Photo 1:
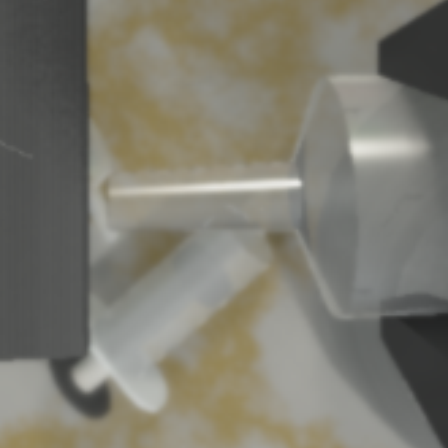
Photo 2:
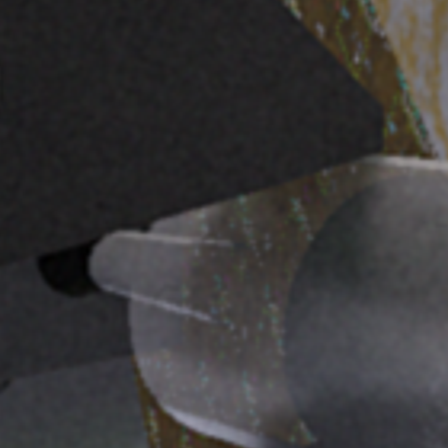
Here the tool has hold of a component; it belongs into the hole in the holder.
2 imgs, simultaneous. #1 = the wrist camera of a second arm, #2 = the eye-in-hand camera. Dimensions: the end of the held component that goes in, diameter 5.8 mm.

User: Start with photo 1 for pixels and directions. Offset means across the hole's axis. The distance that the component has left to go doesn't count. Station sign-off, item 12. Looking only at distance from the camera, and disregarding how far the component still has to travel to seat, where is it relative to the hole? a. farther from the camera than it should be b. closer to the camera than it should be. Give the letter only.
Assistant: a
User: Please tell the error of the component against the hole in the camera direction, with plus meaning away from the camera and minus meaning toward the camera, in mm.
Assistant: +2.1 mm
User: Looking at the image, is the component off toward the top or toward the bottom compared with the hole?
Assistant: It's off toward the bottom of the image.
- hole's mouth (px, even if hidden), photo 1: [86, 195]
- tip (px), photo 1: [107, 202]
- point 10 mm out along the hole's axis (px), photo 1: [207, 191]
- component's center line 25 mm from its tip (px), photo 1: [397, 191]
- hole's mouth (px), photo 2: [83, 247]
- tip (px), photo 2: [118, 260]
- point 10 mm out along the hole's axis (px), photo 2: [152, 260]
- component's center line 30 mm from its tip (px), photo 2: [361, 309]
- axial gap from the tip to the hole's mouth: 1.8 mm
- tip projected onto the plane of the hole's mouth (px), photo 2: [106, 258]
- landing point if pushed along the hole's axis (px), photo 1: [86, 203]
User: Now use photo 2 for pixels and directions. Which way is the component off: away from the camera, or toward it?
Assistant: away
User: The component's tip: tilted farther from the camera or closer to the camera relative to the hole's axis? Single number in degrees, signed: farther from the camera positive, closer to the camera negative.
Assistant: 0
